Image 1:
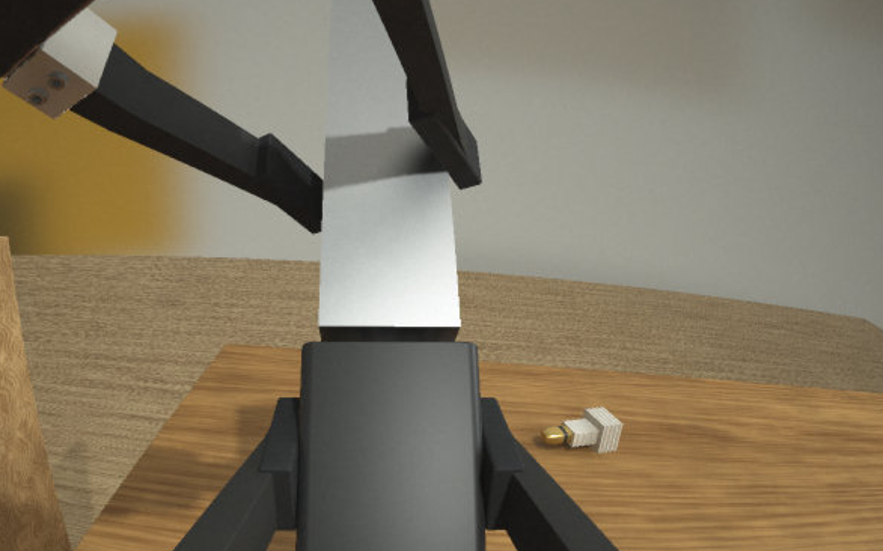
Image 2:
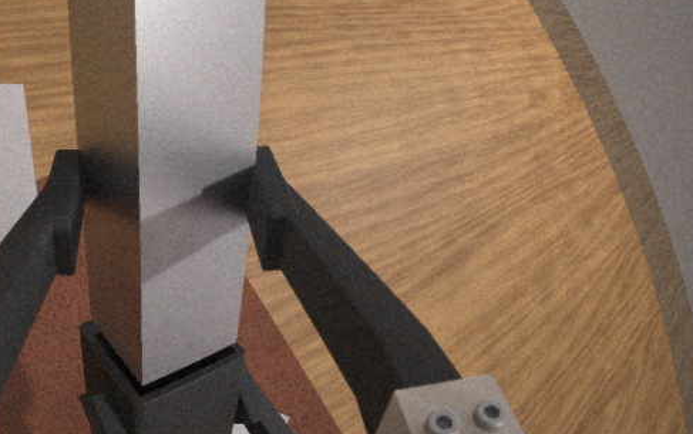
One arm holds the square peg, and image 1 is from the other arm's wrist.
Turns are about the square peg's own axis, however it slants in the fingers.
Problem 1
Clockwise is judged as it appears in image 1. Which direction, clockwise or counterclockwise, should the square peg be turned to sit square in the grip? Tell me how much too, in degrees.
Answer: 29.7° counterclockwise
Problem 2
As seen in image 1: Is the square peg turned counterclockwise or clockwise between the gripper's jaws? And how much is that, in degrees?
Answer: 29.7° clockwise
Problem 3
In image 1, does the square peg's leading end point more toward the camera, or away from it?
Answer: toward
